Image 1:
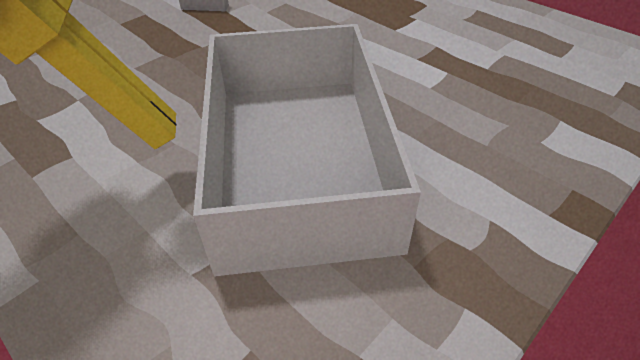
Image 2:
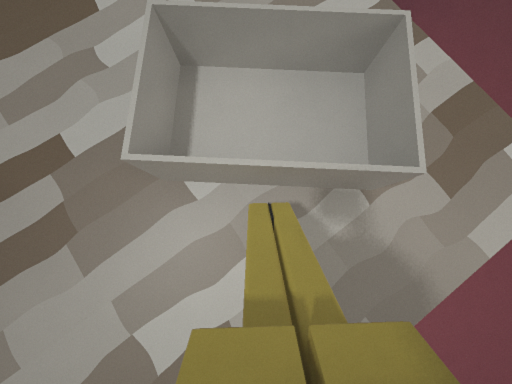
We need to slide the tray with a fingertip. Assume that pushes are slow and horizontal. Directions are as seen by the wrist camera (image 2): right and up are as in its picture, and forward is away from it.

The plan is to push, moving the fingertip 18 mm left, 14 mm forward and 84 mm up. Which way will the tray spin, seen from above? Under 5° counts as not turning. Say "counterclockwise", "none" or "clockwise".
clockwise

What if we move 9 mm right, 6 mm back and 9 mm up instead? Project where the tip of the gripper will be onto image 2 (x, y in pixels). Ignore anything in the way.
[282, 202]
